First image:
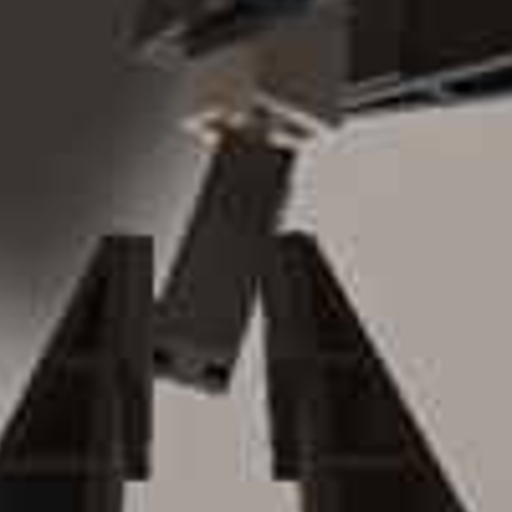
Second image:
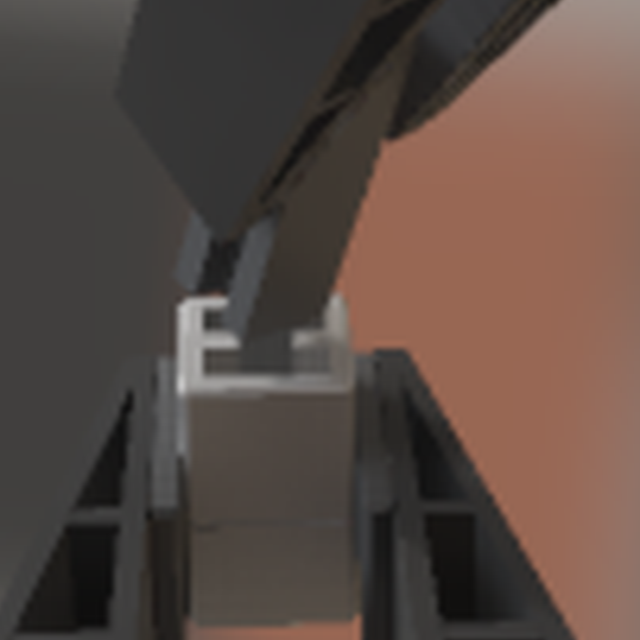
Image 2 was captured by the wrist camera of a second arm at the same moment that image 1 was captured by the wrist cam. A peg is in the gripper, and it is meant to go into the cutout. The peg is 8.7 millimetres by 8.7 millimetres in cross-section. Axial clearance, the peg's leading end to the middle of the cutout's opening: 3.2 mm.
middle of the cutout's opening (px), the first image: [258, 129]
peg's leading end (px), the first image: [257, 162]
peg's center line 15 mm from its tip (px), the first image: [220, 269]
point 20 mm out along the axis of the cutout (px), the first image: [240, 297]
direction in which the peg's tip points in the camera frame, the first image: [0.31, -0.72, 0.63]
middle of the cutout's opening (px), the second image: [265, 340]
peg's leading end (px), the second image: [248, 298]
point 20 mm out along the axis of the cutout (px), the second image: [259, 117]
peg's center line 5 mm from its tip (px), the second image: [264, 247]
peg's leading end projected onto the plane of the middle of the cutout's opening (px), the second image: [249, 332]
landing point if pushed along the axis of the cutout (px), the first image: [260, 136]

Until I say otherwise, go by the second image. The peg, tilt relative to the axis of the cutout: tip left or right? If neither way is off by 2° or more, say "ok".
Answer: left

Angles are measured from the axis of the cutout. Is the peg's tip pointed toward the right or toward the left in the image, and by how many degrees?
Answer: Toward the left, 16°

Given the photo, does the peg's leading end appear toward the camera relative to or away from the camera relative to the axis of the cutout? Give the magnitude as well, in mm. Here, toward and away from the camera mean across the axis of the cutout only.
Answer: 1.2 mm away

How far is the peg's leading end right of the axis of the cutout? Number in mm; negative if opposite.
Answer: -1.2

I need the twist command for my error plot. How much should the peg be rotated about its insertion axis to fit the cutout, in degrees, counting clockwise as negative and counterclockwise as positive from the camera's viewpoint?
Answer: -39°

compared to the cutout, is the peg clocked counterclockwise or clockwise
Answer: counterclockwise

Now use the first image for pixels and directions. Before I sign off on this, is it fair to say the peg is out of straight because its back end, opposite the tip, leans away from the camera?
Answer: No

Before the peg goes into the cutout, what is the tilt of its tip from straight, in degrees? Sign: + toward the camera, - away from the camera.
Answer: -12°
